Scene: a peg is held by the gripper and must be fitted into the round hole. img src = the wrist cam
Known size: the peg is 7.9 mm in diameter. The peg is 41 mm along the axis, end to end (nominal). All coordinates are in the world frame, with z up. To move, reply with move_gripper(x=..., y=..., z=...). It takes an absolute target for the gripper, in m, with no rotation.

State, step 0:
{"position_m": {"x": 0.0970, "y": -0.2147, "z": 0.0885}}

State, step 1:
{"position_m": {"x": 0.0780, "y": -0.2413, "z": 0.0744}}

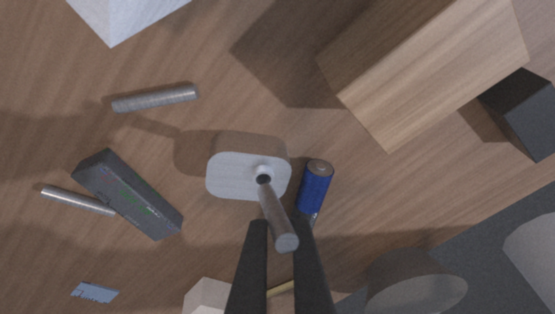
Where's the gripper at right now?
{"x": 0.0780, "y": -0.2413, "z": 0.0744}
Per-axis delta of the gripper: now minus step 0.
{"x": -0.0190, "y": -0.0266, "z": -0.0141}
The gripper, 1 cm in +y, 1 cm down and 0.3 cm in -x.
move_gripper(x=0.0750, y=-0.2313, z=0.0644)
